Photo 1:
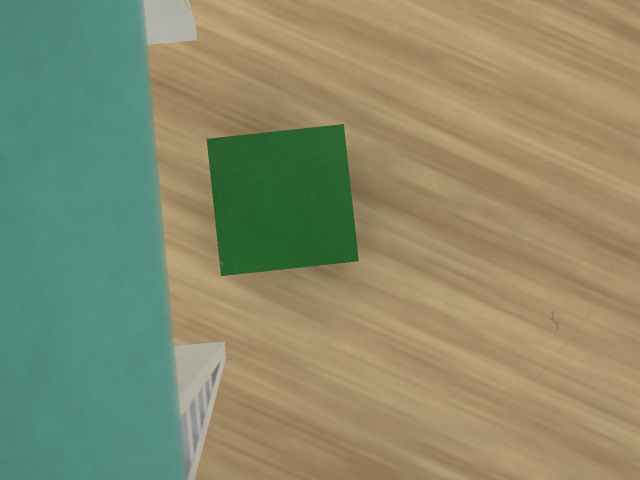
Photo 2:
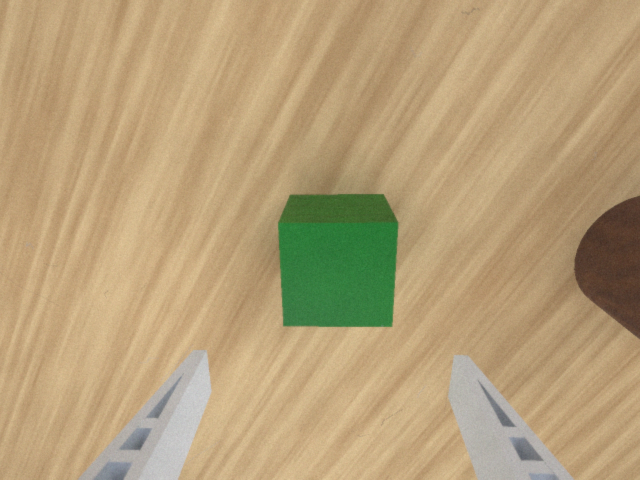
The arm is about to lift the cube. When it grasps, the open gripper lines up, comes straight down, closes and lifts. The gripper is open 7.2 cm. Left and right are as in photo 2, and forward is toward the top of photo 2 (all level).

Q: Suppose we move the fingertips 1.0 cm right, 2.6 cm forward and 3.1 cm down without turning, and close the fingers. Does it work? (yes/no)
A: yes

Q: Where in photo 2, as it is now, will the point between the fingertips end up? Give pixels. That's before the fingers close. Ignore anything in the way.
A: [358, 254]

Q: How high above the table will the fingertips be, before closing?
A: 2.3 cm

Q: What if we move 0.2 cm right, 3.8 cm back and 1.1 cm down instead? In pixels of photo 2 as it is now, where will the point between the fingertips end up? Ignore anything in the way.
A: [333, 441]
